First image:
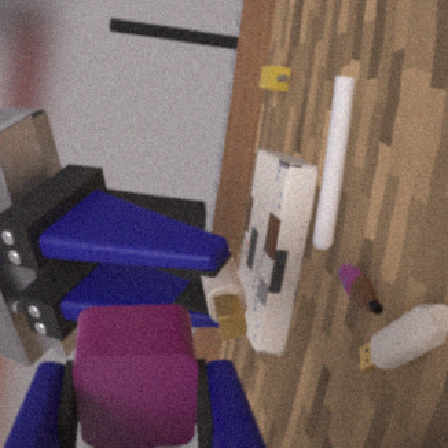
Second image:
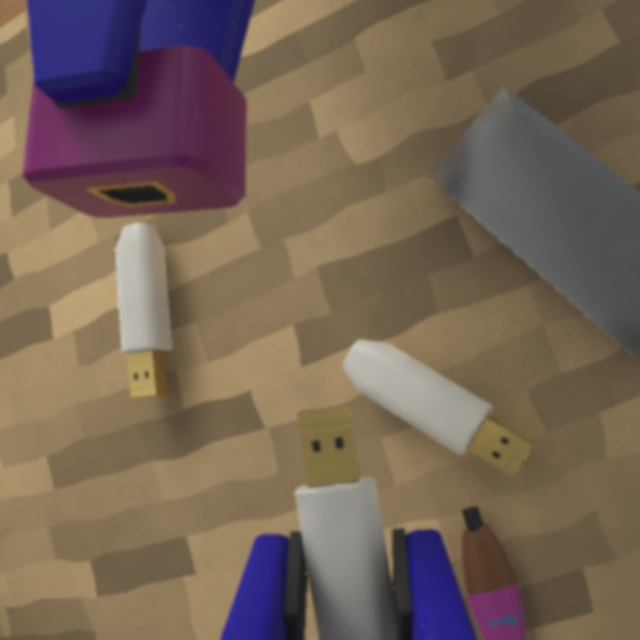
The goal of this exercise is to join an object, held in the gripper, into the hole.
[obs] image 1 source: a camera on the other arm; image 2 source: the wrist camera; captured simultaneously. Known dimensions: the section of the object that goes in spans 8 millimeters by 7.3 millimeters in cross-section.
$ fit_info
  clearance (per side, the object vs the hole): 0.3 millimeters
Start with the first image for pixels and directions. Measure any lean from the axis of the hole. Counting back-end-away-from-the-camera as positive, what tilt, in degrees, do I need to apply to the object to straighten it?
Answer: -6.7 degrees
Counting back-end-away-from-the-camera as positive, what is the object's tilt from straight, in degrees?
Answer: 6.7 degrees
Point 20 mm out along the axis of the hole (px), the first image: (133, 296)
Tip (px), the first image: (233, 327)
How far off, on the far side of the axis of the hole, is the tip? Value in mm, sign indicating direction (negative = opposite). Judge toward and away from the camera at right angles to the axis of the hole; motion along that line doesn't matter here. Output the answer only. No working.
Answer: 22.7
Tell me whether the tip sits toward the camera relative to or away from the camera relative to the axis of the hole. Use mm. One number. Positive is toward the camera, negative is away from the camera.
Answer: -22.7
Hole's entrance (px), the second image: (136, 195)
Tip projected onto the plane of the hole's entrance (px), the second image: (318, 227)
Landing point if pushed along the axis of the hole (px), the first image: (251, 405)
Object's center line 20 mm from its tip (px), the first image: (223, 291)
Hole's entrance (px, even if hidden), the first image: (134, 351)
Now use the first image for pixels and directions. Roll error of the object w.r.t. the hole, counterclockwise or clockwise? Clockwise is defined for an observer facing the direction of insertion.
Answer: Clockwise
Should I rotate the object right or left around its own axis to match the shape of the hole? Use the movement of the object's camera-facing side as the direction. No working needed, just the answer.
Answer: Right
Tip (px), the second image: (323, 408)
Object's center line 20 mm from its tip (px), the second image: (342, 532)
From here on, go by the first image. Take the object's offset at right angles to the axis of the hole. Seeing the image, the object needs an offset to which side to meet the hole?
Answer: The left
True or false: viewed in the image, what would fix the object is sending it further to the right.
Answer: False
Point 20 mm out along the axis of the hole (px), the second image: (132, 339)
